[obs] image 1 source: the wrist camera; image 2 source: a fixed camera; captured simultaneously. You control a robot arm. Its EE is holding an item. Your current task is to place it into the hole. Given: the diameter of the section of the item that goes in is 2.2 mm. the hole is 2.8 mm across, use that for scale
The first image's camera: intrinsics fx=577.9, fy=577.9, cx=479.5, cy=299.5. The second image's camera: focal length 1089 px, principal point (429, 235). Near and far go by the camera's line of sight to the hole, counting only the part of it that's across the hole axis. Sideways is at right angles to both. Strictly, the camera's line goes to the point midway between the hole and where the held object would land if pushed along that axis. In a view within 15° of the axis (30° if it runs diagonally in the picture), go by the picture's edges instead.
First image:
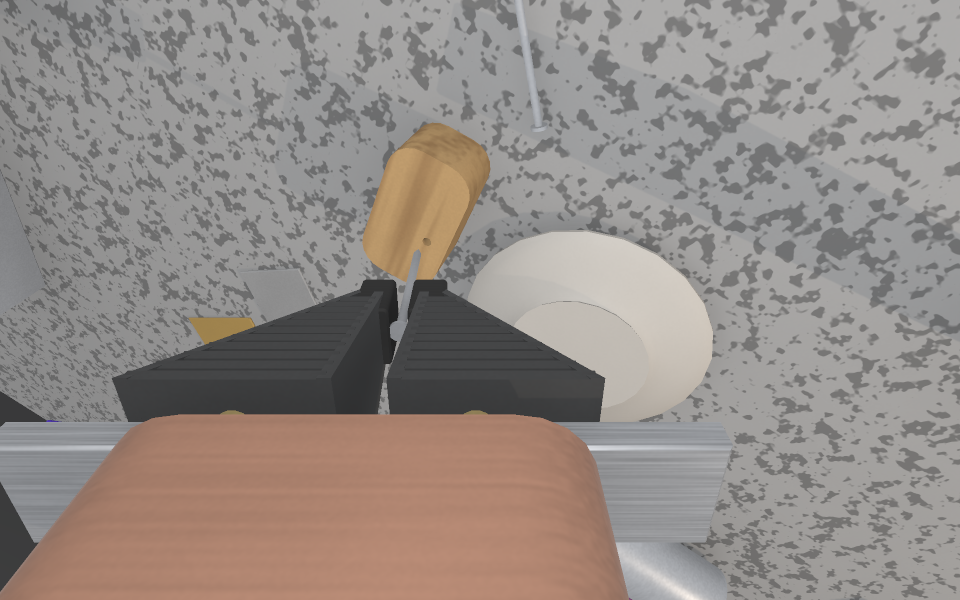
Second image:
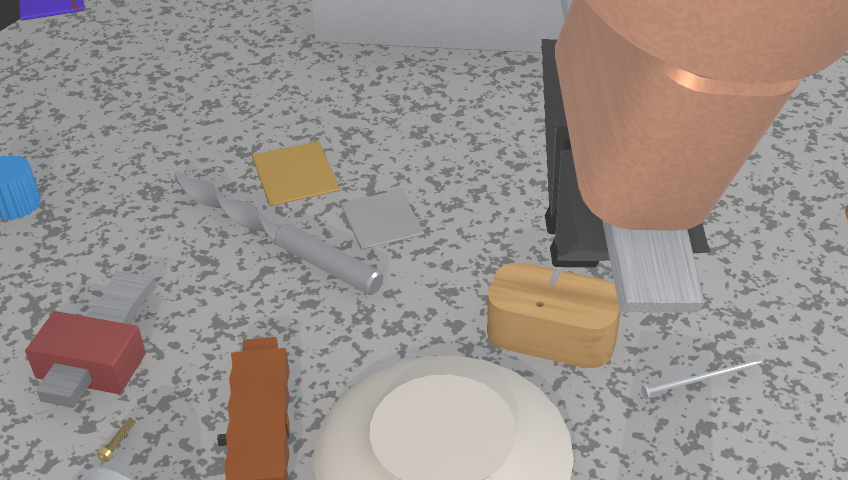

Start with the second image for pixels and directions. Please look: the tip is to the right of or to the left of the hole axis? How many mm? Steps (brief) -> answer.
Tip at (549, 287), hole at (539, 304)
Gap along the axis ≈ 8.8 mm
Pushed straight in, it lands at (548, 305)
Its miss has a component of 8.9 px to the right
Scale that way ≈ 2.91 px/mm
Offset = 8.9 / 2.91 = 3.1 mm
Answer: Right, 3.1 mm
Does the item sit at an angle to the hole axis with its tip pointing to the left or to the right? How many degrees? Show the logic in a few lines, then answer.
Tip at (549, 287)
10 mm back along its center line: (557, 272)
If it were straight, that would be at (551, 265)
The difference has a component of 6.5 px to the right
At about 3.02 px/mm, that's 6.5 / 3.02 = 2.2 mm
Its rear end leans asin(2.2 / 10) = 13° that way, so its tip points to the left
Answer: Left, 13°
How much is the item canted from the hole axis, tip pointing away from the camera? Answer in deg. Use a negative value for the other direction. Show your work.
Tip at (549, 287)
10 mm back along its center line: (557, 272)
If it were straight, that would be at (551, 265)
The difference has a component of 5.4 px nearer to the camera
At about 2.01 px/mm, that's 5.4 / 2.01 = 2.7 mm
Its rear end leans asin(2.7 / 10) = 16° that way, so its tip points further from the camera
Answer: 16
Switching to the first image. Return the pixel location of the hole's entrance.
(426, 241)
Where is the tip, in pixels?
(418, 249)
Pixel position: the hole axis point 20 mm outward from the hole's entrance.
(399, 279)
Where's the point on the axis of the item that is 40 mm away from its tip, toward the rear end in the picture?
(401, 322)
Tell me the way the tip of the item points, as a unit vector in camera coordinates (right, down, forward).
[0.00, -0.48, 0.88]
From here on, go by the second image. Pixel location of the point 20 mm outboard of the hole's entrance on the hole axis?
(542, 261)
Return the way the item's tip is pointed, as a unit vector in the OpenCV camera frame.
[-0.16, 0.53, 0.84]
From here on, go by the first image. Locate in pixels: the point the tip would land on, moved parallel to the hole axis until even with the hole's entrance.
(429, 234)
